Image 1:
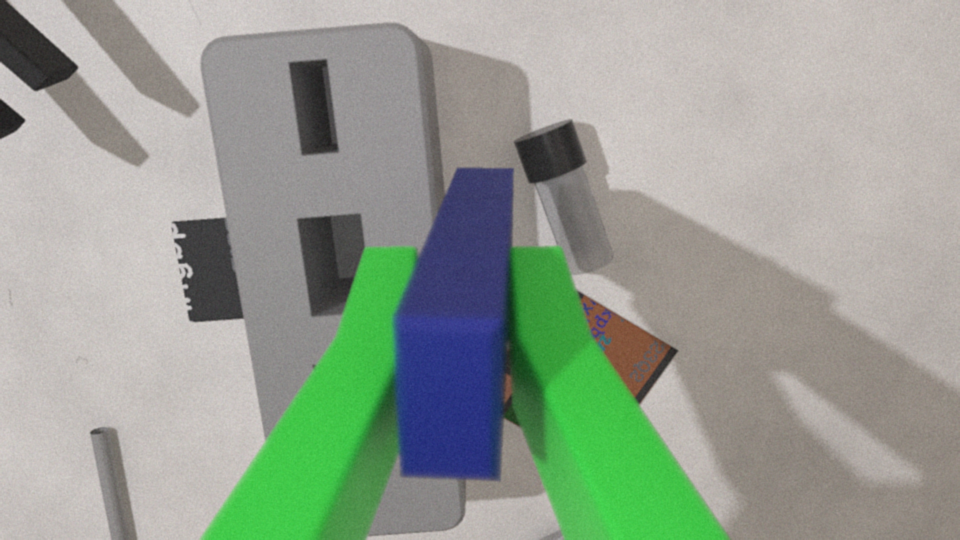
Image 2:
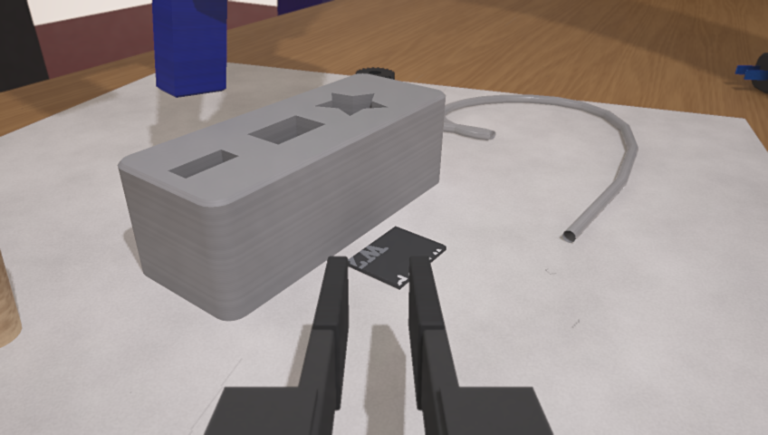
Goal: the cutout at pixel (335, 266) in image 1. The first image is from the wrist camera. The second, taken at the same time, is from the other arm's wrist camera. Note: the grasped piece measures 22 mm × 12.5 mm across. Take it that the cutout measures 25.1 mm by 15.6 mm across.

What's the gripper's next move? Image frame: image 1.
Tilt the grasped piece's rear end 3.9° right and 6.0° up in the image, pivoting on its tip. Turn it 4.7° counterclockwise, as seen from its rear end. Move the grasped piece 36.7 mm left and 14.5 mm down in the image. Then guide it straight in.
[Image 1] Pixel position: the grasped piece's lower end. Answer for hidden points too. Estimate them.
(485, 214)
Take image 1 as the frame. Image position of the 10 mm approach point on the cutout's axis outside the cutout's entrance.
(327, 276)
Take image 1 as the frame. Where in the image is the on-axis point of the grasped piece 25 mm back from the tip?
(478, 250)
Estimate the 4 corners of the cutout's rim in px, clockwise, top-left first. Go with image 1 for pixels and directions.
(296, 218), (360, 213), (373, 312), (311, 317)
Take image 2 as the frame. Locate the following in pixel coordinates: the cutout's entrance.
(287, 129)
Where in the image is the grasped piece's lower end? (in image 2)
(192, 90)
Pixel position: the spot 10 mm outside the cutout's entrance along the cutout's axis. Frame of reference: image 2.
(285, 102)
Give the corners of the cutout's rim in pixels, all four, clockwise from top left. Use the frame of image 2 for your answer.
(247, 134), (295, 115), (325, 124), (278, 144)
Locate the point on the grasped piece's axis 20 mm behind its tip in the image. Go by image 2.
(190, 36)
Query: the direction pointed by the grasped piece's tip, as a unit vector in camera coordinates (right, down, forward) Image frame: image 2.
[-0.13, 0.88, 0.46]
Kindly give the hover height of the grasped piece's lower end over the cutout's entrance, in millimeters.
9.9
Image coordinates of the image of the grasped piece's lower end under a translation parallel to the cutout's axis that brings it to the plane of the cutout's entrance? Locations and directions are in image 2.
(195, 115)
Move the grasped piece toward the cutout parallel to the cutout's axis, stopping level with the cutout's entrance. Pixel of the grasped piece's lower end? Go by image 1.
(484, 207)
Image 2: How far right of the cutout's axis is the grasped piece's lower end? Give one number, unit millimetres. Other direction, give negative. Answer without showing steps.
-33.0
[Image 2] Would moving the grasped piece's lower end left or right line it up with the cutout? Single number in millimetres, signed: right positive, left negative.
+33.0
